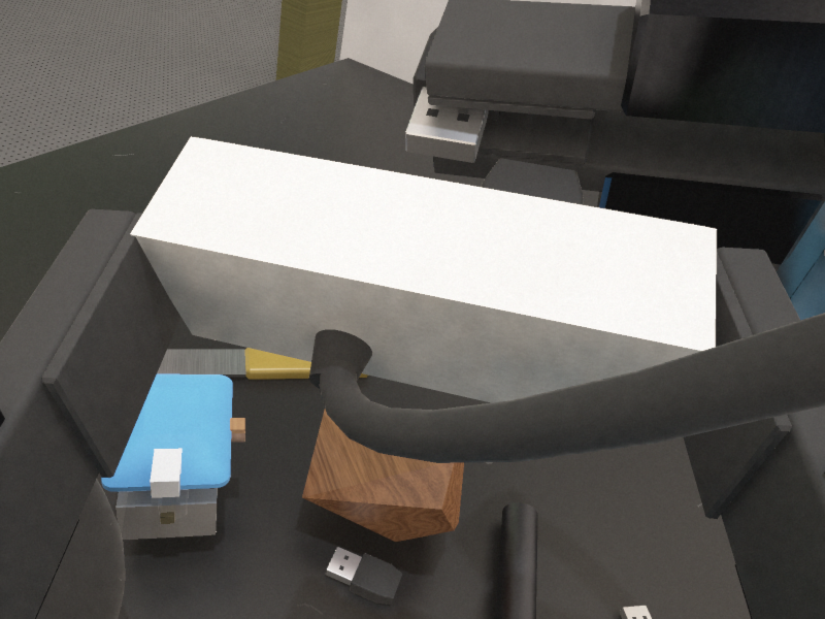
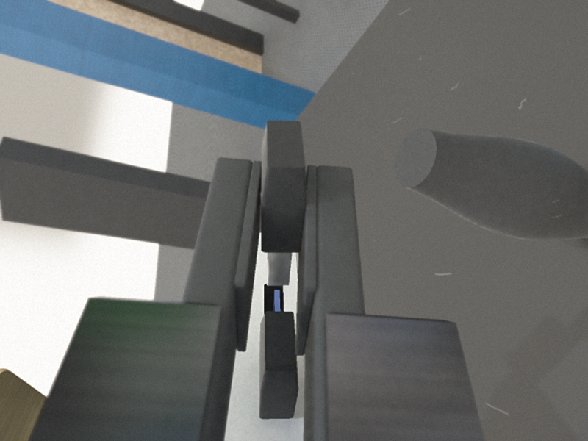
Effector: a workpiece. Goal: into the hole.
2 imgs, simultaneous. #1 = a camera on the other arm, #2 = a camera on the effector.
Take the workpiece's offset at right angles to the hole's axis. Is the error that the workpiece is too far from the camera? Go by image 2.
No
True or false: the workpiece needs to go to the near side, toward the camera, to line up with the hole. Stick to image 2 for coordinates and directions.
False
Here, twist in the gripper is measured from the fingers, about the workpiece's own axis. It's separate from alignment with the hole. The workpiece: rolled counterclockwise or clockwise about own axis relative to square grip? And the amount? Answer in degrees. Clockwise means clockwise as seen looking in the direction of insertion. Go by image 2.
Counterclockwise, 5°
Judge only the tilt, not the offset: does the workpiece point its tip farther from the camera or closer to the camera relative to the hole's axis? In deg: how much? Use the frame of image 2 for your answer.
0°
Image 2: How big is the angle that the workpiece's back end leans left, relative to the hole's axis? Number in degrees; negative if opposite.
0
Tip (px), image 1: (440, 148)
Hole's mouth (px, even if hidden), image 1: (380, 243)
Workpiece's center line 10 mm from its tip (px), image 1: (453, 108)
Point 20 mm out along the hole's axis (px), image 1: (413, 151)
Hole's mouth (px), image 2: (273, 303)
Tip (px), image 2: (277, 263)
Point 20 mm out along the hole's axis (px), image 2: (277, 252)
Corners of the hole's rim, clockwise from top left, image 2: (263, 283), (283, 283), (284, 325), (264, 325)
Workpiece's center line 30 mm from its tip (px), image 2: (284, 146)
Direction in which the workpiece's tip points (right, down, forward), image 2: [-0.06, 0.69, 0.72]
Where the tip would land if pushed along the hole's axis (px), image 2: (273, 318)
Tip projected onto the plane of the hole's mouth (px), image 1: (407, 247)
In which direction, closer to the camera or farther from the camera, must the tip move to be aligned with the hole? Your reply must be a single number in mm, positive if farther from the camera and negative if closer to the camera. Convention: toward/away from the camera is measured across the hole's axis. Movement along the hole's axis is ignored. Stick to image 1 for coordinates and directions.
1.3
